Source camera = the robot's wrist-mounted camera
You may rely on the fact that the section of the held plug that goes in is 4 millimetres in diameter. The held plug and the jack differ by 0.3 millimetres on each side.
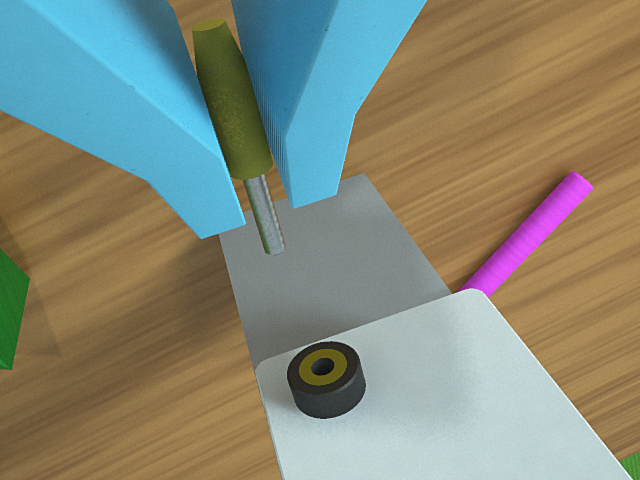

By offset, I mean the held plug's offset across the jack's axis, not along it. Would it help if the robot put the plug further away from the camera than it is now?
No
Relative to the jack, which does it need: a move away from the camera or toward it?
toward
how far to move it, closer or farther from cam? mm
closer, 9.0 mm
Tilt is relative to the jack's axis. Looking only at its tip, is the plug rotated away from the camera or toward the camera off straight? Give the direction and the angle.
Away from the camera, 1.9°
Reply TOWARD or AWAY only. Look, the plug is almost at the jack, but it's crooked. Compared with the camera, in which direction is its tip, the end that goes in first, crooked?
AWAY
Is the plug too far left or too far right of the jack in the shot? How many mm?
Left, 2.1 mm
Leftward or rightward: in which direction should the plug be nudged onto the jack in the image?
Rightward
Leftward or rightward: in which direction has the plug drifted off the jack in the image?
Leftward
